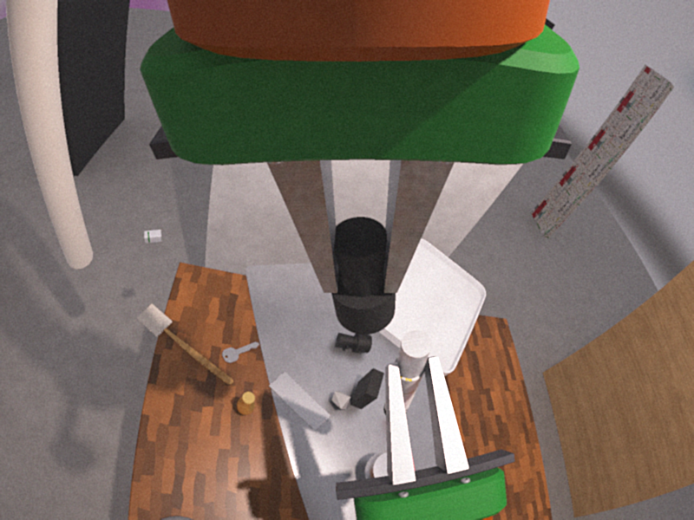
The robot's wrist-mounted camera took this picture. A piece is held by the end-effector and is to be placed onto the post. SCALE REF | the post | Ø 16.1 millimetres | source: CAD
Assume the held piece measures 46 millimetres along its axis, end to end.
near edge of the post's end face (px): (415, 357)
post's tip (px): (416, 343)
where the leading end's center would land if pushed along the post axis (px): (364, 340)
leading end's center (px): (365, 308)
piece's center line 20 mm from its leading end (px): (362, 281)
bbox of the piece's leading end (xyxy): [335, 284, 395, 335]
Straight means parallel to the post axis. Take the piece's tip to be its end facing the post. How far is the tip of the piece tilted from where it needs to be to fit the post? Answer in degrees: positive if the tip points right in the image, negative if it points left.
+4°
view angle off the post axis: 28°
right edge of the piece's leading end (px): (395, 312)
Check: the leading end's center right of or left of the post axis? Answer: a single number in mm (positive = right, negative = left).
-27.0
